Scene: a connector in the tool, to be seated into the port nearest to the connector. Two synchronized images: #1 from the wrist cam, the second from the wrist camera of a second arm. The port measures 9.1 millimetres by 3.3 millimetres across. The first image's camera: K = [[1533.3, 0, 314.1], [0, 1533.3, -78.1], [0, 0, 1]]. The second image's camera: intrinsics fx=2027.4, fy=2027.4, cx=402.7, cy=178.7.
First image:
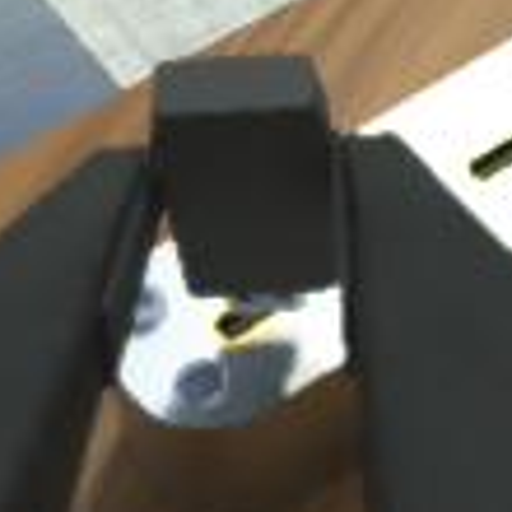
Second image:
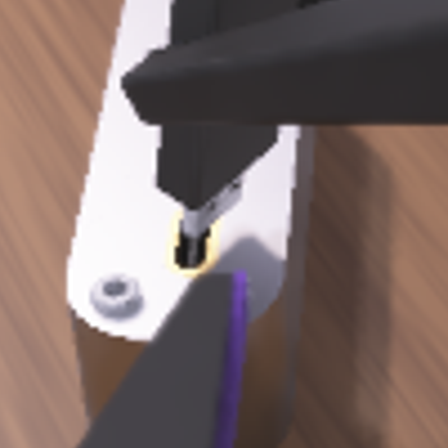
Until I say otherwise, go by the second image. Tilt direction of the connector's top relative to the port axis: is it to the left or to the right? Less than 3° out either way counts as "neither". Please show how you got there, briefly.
Tip at [210, 213]
20 mm back along its center line: [228, 69]
If it were straight, that would be at [196, 53]
The difference has a component of 30.4 px to the right
At about 10.63 px/mm, that's 30.4 / 10.63 = 2.9 mm
Its top leans asin(2.9 / 20) = 8° that way, so its tip points to the left
Answer: right
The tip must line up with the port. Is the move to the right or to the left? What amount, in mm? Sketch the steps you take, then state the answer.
Tip at [210, 213], port at [193, 239]
Gap along the axis ≈ 3.5 mm
Pushed straight in, it lands at [213, 238]
Its miss has a component of 20.2 px to the right
Scale that way ≈ 9.84 px/mm
Offset = 20.2 / 9.84 = 2.1 mm
Answer: left, 2.1 mm
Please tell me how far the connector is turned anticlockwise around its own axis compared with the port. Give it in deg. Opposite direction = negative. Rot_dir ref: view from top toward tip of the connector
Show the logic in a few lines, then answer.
Across its tip, its midline runs from [201, 206] to [220, 219]
Matched to the port, that would run from [198, 211] to [223, 214]
So it's rolled about 34° clockwise
Answer: -34
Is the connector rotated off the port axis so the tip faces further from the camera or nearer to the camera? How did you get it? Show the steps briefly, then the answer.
Tip at [210, 213]
20 mm back along its center line: [228, 69]
If it were straight, that would be at [196, 53]
The difference has a component of 16.2 px nearer to the camera
At about 6.28 px/mm, that's 16.2 / 6.28 = 2.6 mm
Its top leans asin(2.6 / 20) = 7° that way, so its tip points further from the camera
Answer: further
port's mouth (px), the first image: [256, 309]
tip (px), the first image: [267, 301]
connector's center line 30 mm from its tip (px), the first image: [243, 144]
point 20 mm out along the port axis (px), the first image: [239, 177]
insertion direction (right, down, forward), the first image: [0.05, 0.75, 0.66]
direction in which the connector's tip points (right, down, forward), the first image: [0.04, 0.61, 0.79]
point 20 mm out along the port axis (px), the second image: [177, 83]
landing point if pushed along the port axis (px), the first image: [269, 322]
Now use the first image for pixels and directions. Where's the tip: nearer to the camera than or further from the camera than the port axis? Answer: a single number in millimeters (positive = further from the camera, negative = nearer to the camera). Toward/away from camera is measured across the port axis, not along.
-1.7
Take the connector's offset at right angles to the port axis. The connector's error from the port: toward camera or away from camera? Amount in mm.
Toward camera, 1.7 mm.
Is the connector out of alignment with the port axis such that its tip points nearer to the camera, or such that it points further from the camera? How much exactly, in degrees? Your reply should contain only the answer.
further, 11°
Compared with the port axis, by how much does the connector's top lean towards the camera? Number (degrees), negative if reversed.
11
